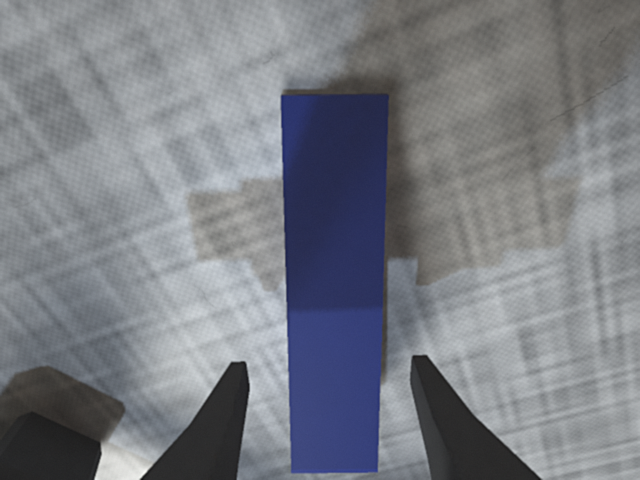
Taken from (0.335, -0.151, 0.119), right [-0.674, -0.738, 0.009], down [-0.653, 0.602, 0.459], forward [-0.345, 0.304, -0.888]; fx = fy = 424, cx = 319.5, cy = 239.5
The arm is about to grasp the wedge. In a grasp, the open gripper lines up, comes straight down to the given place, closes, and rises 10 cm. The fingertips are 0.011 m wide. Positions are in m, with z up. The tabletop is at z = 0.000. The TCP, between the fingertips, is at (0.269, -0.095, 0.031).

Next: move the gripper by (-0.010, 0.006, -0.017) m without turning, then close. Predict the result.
It's held firmly, and lifts cleanly.

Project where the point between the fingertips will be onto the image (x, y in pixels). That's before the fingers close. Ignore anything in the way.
(333, 359)

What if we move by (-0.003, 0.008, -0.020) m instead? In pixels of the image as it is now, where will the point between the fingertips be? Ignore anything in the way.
(316, 344)

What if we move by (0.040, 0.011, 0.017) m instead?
(170, 354)

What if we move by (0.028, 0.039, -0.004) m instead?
(164, 375)

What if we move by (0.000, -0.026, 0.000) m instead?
(402, 321)

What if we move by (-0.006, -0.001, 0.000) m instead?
(346, 380)

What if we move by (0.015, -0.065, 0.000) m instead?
(507, 183)

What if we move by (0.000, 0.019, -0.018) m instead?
(285, 359)
